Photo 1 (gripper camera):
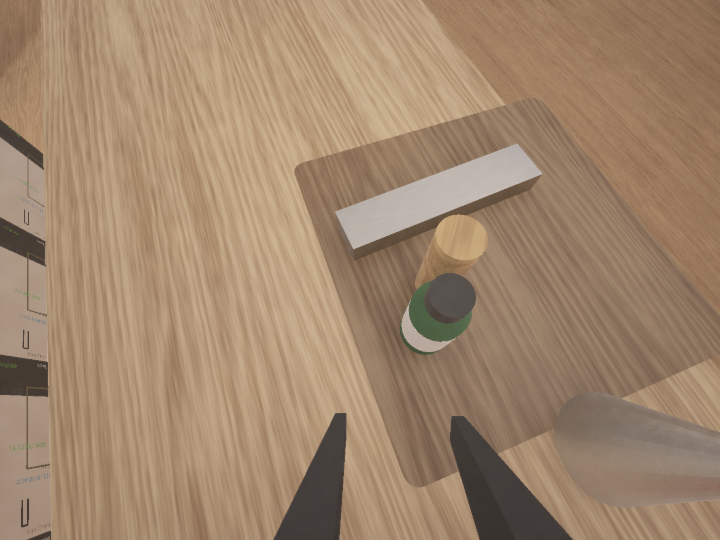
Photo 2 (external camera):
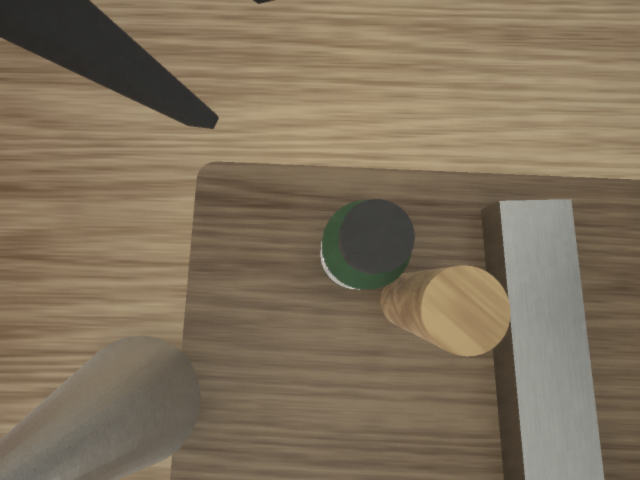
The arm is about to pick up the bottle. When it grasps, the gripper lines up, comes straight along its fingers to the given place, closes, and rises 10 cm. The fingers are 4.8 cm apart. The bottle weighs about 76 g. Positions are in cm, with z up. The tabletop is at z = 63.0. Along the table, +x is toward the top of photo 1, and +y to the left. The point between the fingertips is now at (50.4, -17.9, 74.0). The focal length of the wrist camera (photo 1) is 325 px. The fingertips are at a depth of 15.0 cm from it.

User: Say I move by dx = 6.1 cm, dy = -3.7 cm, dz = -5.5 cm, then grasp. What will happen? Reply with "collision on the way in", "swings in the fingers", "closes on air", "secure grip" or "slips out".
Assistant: secure grip

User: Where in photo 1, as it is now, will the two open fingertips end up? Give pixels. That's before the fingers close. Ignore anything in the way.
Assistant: (404, 322) and (473, 324)
